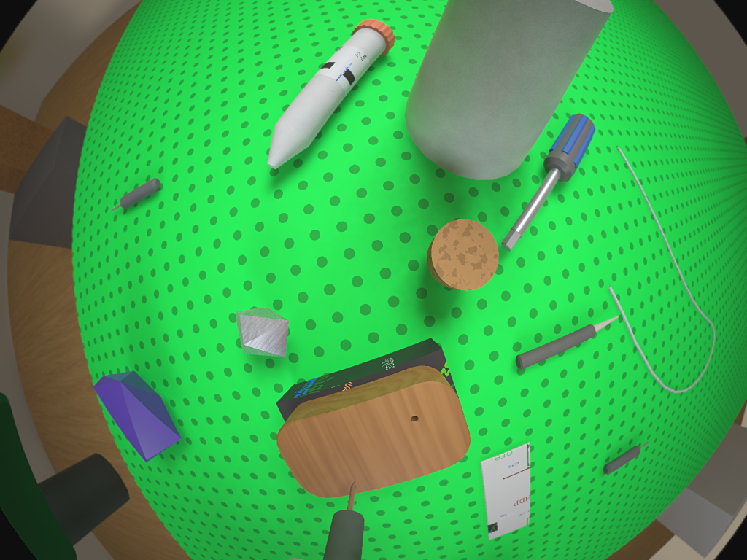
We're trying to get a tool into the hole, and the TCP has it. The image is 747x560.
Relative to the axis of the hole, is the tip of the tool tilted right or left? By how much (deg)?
0 deg
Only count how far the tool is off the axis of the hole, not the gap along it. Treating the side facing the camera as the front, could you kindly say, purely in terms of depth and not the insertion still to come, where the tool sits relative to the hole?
Behind it
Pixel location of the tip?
[354, 481]
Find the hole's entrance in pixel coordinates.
[414, 419]
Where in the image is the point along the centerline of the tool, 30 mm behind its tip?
[345, 538]
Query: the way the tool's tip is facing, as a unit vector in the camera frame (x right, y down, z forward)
[0.02, 0.03, 1.00]
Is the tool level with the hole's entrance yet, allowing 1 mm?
No
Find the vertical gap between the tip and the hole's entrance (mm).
5 mm
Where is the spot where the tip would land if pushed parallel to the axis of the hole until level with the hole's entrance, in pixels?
[355, 474]
